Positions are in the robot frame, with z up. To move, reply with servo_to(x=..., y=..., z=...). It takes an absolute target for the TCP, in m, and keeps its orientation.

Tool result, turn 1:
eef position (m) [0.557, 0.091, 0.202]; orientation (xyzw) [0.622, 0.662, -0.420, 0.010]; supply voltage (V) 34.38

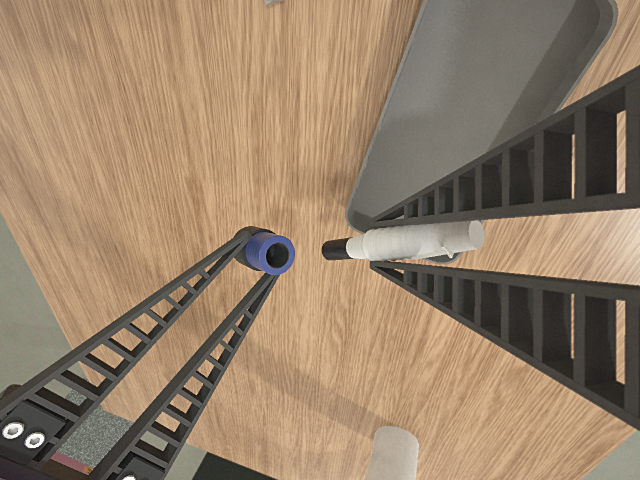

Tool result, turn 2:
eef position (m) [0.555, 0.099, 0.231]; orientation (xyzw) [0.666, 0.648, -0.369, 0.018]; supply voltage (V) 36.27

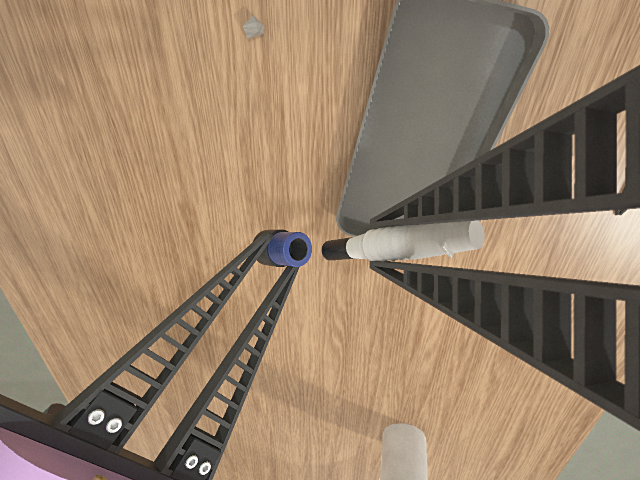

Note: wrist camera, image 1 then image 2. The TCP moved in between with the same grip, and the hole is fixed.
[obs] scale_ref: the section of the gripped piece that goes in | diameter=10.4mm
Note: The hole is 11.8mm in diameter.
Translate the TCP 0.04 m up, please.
servo_to(x=0.555, y=0.099, z=0.271)
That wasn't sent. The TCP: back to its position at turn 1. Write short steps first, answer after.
Now at [0.555, 0.099, 0.231]
Move by [0.002, -0.008, -0.029]
x: 0.555 + 0.002 = 0.557
y: 0.099 - 0.008 = 0.091
z: 0.231 - 0.029 = 0.202
Final answer: servo_to(x=0.557, y=0.091, z=0.202)
